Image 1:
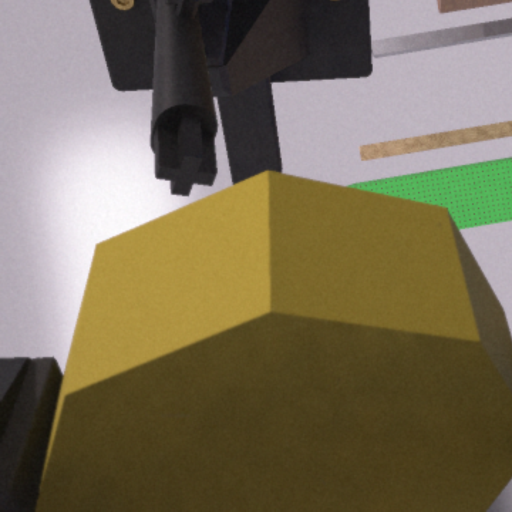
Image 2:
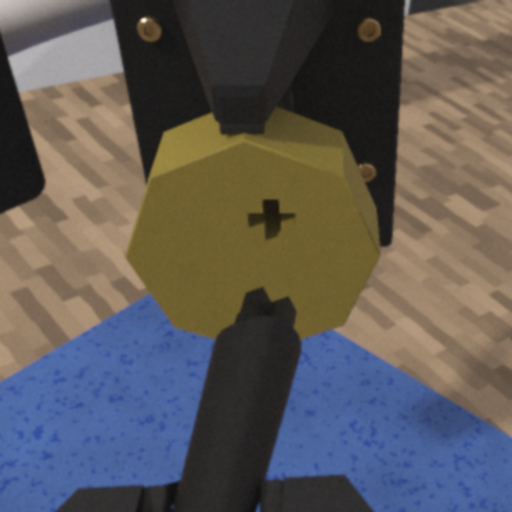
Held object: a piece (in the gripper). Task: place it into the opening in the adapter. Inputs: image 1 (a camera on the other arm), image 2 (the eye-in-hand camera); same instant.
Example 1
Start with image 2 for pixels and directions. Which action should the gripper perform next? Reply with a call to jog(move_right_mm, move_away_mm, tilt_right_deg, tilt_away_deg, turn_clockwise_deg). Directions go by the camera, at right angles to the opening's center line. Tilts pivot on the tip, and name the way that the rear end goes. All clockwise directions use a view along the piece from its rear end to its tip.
jog(-0.5, 6.1, 6, 4, 23)
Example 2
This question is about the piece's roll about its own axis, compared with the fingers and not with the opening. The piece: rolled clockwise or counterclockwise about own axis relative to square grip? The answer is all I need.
Counterclockwise
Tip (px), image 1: (186, 176)
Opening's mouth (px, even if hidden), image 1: (224, 363)
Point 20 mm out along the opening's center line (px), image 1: (229, 229)
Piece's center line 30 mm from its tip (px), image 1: (178, 41)
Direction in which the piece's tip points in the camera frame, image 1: [0.26, 0.69, -0.68]
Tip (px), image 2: (267, 311)
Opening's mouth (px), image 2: (271, 220)
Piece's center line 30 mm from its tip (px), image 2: (224, 473)
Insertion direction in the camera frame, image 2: [-0.04, -0.63, 0.78]
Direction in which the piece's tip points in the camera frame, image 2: [0.05, -0.56, 0.83]
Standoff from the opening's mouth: 32.2 mm
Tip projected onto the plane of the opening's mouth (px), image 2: (277, 188)
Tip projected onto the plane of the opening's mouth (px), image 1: (166, 379)
